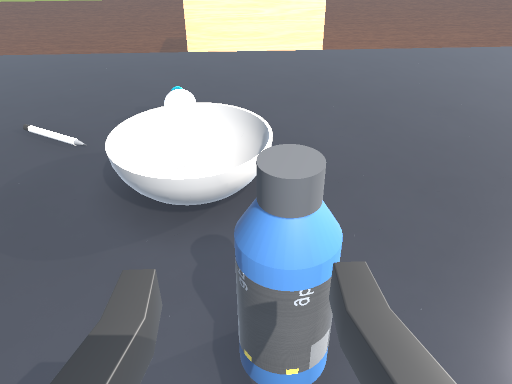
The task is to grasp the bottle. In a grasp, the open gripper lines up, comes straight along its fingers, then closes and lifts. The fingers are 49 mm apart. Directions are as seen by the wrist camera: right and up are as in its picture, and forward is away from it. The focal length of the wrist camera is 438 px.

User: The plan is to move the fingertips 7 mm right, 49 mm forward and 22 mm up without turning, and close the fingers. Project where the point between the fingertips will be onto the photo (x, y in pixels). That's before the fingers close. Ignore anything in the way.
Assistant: (266, 204)

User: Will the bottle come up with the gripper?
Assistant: No.
